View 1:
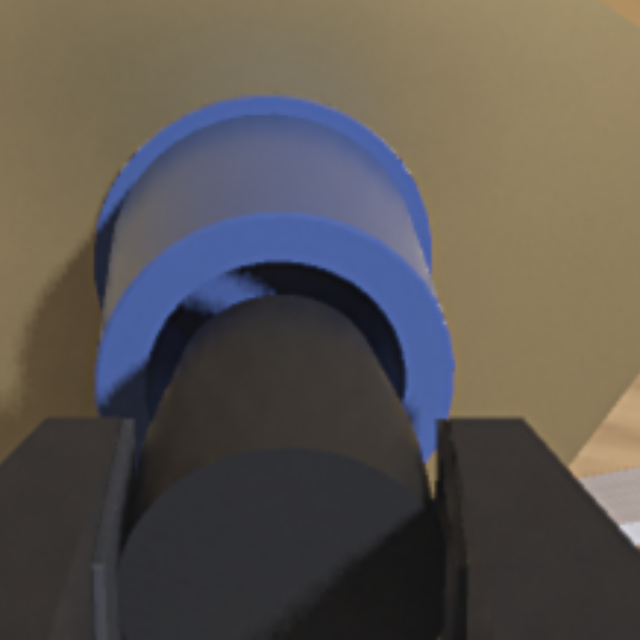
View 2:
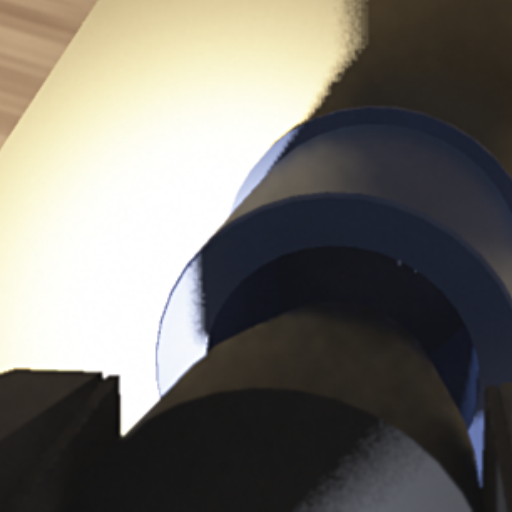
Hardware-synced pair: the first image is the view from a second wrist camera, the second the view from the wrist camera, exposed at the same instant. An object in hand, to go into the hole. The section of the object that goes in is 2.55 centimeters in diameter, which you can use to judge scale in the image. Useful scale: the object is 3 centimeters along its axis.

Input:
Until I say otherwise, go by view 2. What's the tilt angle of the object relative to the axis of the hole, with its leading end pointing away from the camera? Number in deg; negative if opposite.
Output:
6
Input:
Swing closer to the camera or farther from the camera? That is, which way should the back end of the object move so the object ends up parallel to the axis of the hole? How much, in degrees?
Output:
Farther, 6°
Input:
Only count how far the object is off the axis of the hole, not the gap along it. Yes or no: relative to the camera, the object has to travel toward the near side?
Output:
Yes
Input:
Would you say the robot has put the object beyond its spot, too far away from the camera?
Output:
Yes
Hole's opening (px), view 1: (276, 384)
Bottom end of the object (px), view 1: (277, 383)
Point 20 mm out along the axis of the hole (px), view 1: (286, 492)
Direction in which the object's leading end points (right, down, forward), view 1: [-0.05, -0.30, 0.95]
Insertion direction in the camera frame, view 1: [-0.07, -0.21, 0.98]
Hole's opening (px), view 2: (340, 378)
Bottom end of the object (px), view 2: (335, 406)
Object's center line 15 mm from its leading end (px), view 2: (309, 487)
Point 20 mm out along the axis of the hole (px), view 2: (297, 508)
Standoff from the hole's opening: 2.5 mm
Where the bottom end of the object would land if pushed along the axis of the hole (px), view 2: (339, 392)
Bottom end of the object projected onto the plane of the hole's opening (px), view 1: (276, 371)
